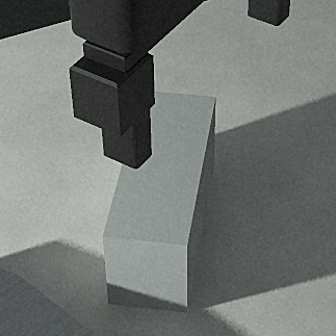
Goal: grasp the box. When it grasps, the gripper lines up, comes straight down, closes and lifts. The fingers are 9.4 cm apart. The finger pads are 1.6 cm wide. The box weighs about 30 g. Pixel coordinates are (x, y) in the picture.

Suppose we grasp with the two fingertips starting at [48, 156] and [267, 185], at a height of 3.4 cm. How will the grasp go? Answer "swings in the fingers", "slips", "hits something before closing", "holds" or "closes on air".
holds
